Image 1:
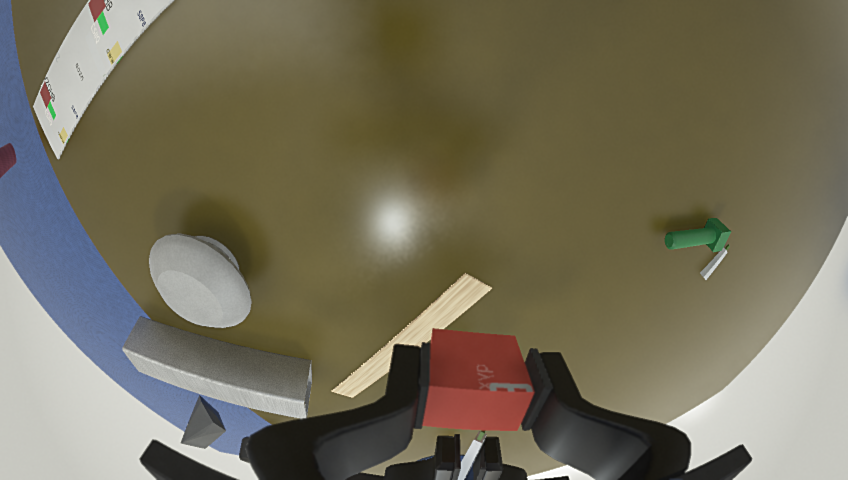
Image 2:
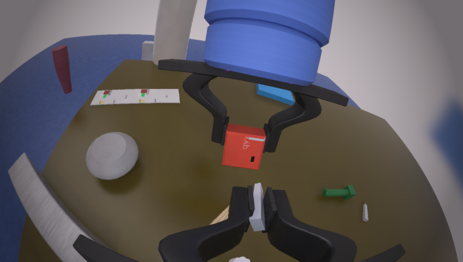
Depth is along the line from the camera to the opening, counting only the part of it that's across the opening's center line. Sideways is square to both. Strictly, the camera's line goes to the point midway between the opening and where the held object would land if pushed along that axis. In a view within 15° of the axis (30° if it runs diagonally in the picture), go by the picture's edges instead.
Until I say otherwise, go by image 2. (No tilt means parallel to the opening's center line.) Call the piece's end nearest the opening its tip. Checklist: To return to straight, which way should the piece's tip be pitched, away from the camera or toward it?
The tip should be pitched 3° toward the camera.
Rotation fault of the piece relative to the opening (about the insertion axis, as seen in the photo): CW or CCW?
CCW
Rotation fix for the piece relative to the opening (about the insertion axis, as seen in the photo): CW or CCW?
CW
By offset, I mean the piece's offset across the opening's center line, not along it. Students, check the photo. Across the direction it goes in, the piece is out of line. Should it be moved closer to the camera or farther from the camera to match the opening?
Closer
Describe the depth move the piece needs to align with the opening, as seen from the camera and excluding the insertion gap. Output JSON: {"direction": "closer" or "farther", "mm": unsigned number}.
{"direction": "closer", "mm": 3.1}
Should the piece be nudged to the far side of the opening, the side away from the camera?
No
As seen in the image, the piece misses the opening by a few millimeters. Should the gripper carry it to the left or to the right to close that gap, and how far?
To the left, 2.6 mm
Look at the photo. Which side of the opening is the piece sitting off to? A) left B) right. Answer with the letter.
B
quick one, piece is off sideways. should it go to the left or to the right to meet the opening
to the left
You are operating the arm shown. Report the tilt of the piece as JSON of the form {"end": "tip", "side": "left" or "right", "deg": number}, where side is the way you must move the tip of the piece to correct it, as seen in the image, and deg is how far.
{"end": "tip", "side": "left", "deg": 4}
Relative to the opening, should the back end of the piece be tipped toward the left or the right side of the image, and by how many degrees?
Toward the right side, 4 degrees
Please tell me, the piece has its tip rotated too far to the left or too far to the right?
Too far to the right.
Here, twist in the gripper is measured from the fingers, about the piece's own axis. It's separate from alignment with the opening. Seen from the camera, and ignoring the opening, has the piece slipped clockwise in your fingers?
No
